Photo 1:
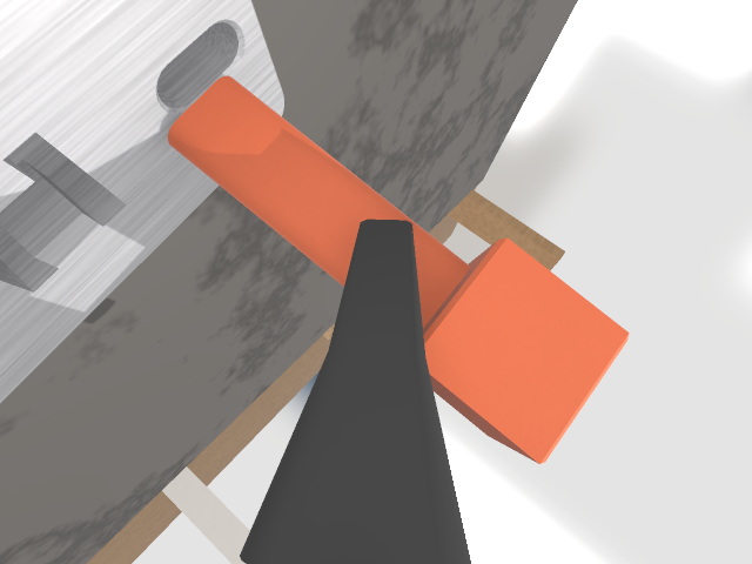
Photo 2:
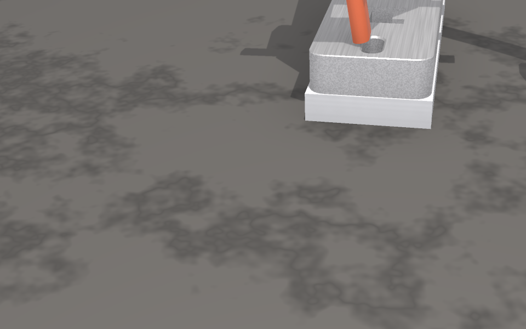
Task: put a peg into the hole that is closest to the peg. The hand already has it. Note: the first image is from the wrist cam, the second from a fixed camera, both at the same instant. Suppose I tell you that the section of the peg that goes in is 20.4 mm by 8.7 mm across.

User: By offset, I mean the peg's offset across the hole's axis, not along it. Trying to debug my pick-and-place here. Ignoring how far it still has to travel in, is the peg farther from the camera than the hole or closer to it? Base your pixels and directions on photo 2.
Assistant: Farther
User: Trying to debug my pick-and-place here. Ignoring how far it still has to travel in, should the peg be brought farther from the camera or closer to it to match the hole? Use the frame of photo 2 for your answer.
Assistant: Closer
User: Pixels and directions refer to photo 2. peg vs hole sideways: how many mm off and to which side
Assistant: 5.8 mm, left
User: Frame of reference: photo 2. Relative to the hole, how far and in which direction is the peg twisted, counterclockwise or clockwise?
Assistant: It's twisted 2° counterclockwise.
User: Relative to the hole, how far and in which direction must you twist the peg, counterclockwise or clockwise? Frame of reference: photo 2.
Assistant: Twist it 2° clockwise.
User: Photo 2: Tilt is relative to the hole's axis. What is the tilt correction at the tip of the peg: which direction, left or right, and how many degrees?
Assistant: Left, 9°
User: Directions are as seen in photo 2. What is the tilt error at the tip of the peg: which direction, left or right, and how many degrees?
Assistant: Right, 9°
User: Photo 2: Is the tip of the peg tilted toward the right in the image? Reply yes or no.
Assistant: yes
